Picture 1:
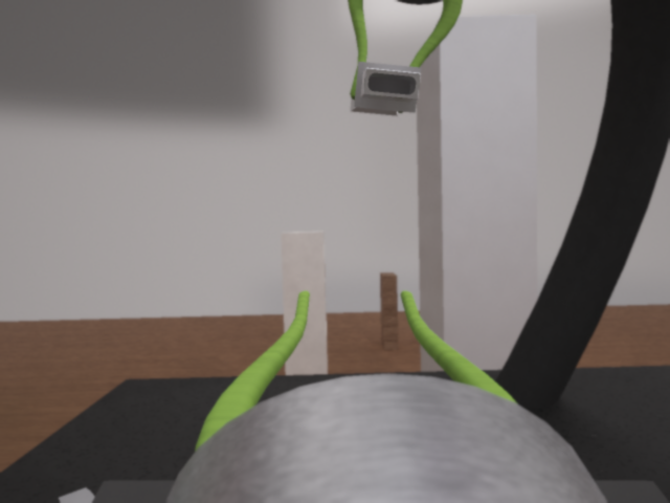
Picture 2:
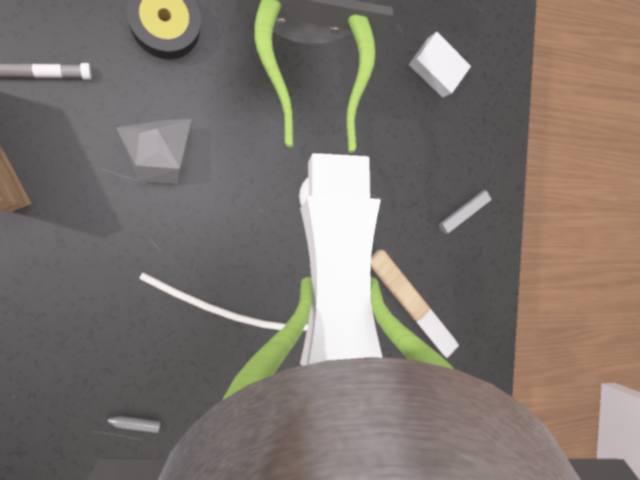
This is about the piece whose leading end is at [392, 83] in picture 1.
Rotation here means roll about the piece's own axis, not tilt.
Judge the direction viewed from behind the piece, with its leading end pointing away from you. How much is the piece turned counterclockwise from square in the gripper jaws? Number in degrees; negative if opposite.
-10
